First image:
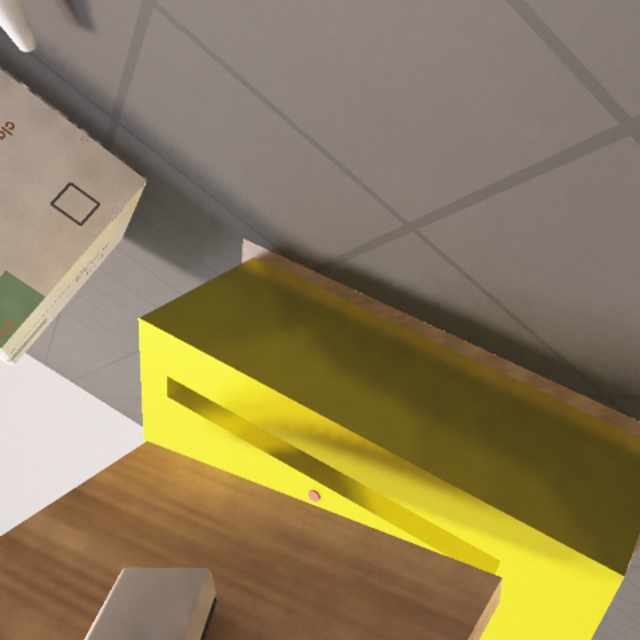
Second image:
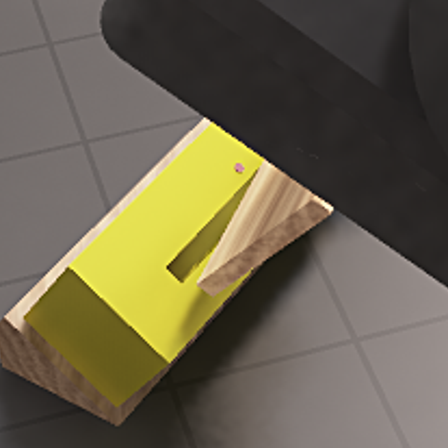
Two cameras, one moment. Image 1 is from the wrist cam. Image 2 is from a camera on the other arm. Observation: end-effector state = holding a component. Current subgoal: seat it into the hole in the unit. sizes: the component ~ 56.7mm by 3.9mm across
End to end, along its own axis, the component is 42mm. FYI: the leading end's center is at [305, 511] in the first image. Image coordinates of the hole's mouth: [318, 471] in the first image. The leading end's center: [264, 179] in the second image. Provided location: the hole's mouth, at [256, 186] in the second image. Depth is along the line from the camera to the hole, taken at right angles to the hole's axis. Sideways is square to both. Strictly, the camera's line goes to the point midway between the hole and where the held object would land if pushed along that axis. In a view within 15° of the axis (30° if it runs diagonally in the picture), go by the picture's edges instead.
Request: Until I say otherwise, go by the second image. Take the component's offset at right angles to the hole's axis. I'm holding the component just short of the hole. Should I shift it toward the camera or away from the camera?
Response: I should shift it away from the camera.
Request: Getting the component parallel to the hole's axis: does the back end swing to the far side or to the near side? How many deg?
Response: 0°
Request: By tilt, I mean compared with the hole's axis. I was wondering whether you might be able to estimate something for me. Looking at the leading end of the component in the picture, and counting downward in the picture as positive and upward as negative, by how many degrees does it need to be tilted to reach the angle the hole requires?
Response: +4°
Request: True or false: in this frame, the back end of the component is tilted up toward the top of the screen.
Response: False
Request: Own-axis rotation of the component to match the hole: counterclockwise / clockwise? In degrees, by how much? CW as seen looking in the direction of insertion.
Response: clockwise, 12°
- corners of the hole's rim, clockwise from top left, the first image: [166, 375], [500, 560], [492, 581], [167, 397]
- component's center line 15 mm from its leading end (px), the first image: [230, 586]
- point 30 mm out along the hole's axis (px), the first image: [159, 629]
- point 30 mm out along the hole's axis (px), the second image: [329, 115]
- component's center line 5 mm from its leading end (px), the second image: [277, 169]
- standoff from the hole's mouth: 7 mm
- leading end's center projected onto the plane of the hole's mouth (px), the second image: [248, 194]
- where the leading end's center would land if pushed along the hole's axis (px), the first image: [335, 480]
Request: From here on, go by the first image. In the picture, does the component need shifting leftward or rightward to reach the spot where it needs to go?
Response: It needs shifting leftward.
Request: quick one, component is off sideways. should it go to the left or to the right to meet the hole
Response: to the left
